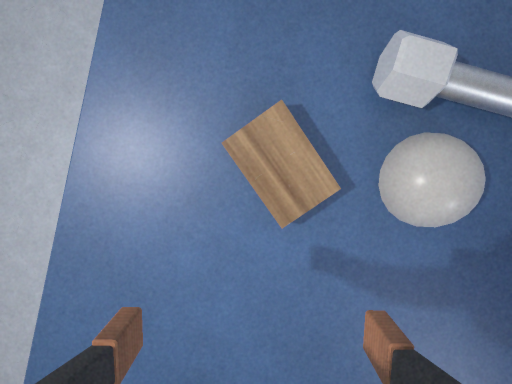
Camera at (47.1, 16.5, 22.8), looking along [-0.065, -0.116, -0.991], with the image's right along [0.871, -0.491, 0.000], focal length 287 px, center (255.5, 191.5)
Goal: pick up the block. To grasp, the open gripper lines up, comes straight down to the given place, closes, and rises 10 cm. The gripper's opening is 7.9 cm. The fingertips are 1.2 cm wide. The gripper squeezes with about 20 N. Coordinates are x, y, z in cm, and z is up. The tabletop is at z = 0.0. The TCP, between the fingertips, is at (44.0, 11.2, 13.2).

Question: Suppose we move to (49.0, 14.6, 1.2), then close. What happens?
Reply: A finger hits the block on the way in.
